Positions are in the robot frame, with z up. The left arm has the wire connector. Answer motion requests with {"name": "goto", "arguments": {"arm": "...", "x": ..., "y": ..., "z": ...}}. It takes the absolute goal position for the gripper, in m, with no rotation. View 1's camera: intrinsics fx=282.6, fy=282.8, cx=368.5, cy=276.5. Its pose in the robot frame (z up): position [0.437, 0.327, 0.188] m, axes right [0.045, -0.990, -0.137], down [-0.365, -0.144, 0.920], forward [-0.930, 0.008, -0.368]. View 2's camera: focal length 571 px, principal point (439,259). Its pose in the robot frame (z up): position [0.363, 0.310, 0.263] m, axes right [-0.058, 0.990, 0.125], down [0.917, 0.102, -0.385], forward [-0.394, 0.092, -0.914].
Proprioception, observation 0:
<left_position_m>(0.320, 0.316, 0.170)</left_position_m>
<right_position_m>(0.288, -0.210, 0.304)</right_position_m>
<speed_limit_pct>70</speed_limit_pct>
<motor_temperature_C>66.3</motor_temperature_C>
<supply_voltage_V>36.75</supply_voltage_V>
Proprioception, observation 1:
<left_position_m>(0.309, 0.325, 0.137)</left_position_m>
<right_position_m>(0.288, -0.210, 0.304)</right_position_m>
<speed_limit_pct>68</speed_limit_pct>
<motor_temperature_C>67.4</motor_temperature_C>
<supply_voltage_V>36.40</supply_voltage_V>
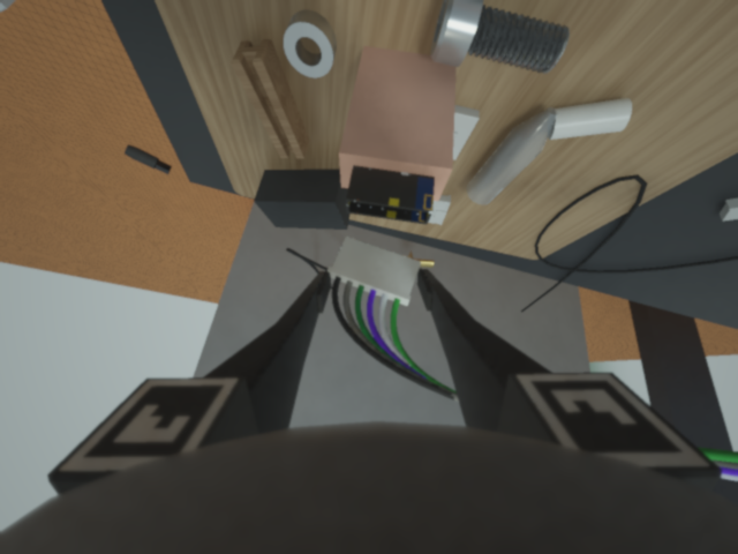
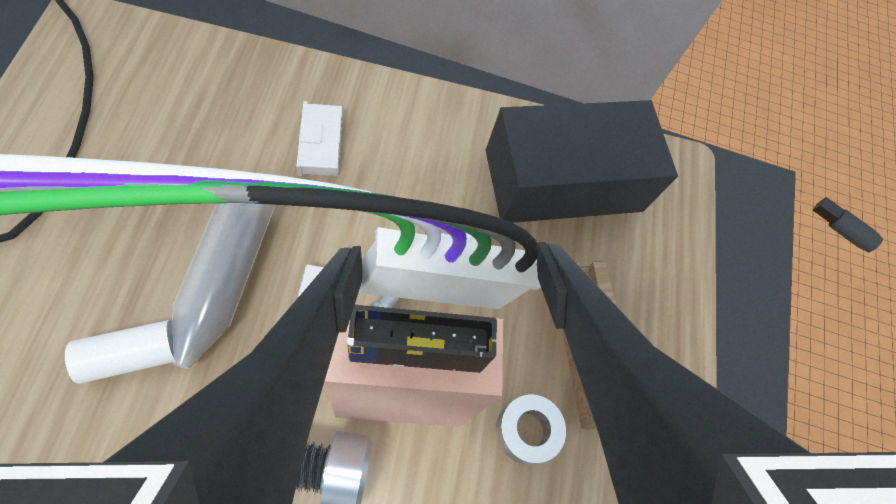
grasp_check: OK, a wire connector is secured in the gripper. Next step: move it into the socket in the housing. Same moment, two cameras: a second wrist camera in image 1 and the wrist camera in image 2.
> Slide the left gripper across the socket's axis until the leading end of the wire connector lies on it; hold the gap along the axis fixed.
{"name": "goto", "arguments": {"arm": "left", "x": 0.316, "y": 0.325, "z": 0.137}}

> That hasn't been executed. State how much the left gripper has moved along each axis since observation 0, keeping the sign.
(-0.011, 0.009, -0.033)

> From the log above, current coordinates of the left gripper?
(0.309, 0.325, 0.137)
